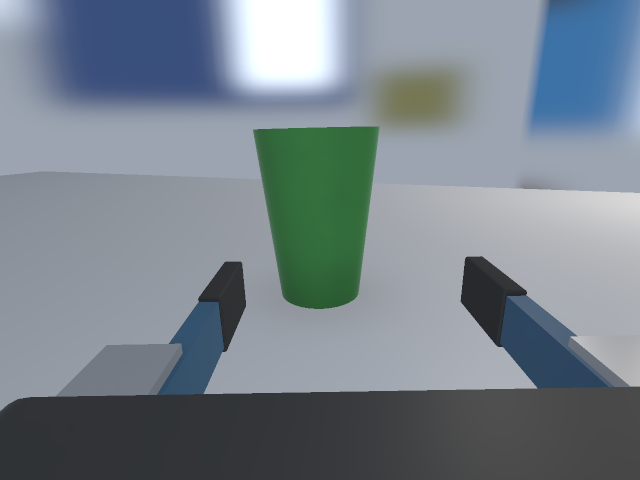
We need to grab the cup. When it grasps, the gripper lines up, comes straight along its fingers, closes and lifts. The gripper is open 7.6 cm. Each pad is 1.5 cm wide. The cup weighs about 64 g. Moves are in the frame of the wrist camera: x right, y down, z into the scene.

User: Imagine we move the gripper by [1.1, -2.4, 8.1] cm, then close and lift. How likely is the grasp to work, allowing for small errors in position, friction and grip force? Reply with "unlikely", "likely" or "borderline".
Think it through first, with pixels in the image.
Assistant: Open fingertips: [292, 224] and [424, 221]
Their height above the table: 4.8 cm
Way in: a finger hits the cup at [288, 216].
Answer: unlikely
